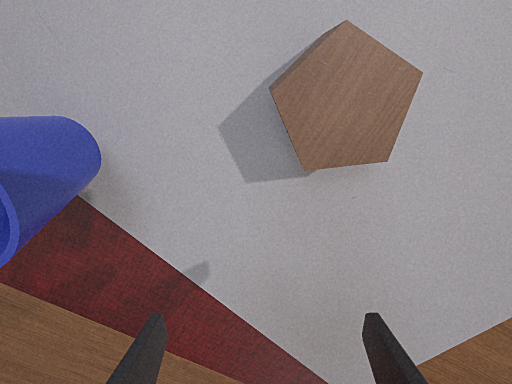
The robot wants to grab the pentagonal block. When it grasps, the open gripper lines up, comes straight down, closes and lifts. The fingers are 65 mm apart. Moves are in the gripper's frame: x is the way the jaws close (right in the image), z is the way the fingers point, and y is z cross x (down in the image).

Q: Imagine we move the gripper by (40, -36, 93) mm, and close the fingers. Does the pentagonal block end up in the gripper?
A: Yes

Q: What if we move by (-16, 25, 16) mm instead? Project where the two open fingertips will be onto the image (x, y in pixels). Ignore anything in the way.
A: (149, 336) and (303, 335)

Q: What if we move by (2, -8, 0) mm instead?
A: (169, 306) and (374, 304)

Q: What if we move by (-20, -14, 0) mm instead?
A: (96, 294) and (305, 292)
